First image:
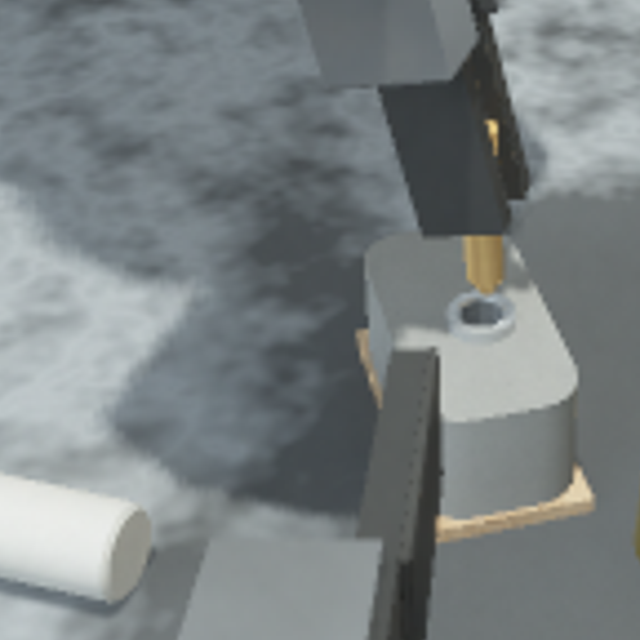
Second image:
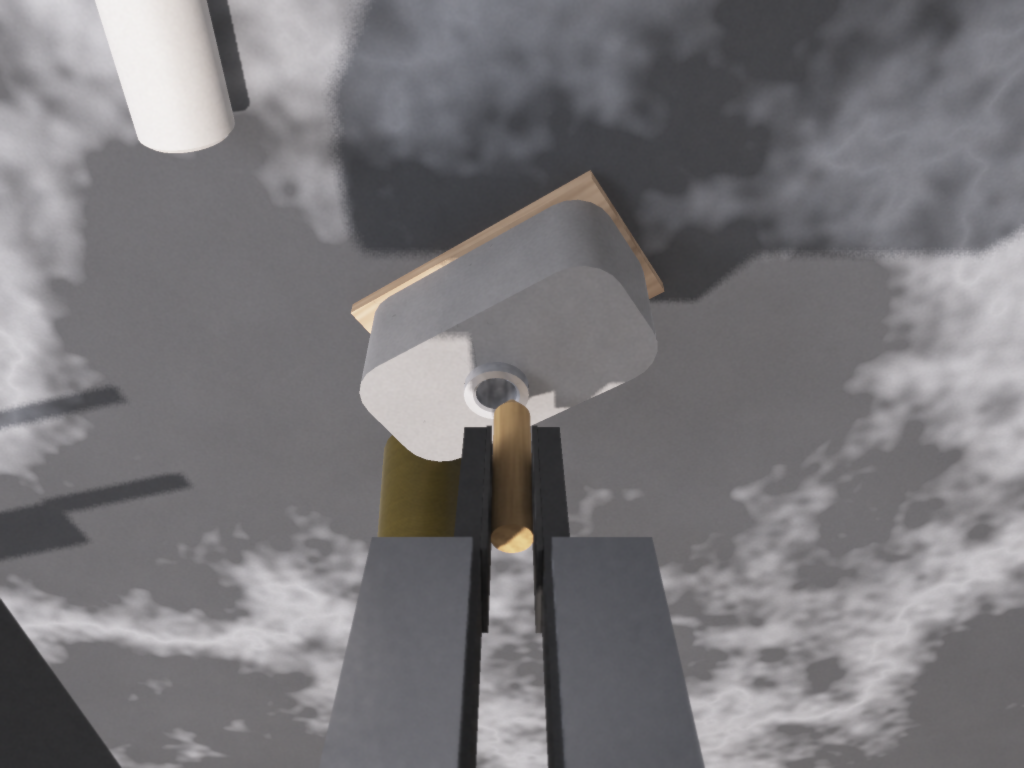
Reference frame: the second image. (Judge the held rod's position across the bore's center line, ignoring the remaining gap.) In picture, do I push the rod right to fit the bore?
No
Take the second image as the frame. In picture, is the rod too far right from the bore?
Yes
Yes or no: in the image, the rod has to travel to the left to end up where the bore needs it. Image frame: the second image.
Yes
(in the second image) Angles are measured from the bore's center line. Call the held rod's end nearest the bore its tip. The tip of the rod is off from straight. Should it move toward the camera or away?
toward
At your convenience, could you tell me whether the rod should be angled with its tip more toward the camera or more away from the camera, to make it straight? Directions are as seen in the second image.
Toward
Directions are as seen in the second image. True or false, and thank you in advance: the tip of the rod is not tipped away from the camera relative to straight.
False
